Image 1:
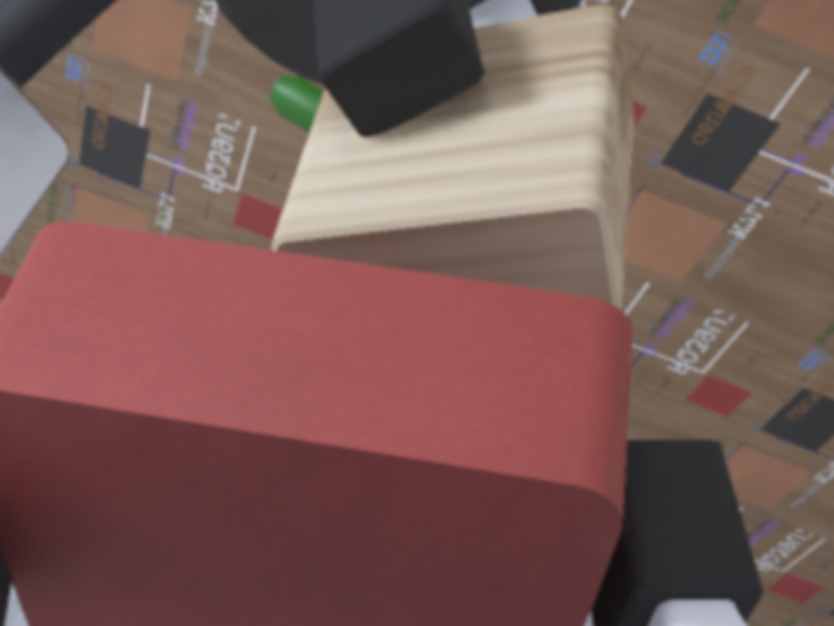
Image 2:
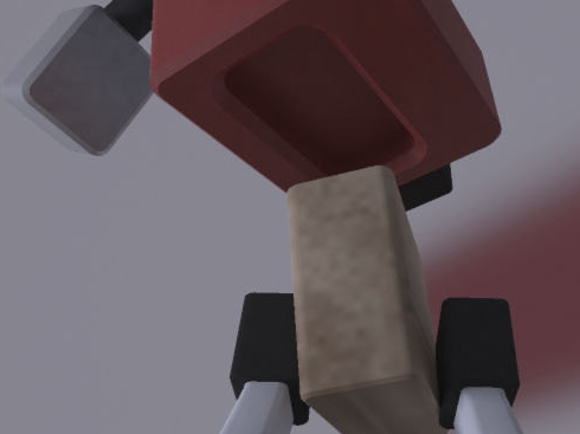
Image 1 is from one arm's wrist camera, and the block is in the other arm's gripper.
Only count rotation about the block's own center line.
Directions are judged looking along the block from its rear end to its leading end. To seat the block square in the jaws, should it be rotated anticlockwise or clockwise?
clockwise
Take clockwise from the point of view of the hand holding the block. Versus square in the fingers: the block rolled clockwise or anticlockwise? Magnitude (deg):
anticlockwise, 13°
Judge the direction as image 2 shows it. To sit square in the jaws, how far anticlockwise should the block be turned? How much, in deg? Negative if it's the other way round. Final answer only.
-13
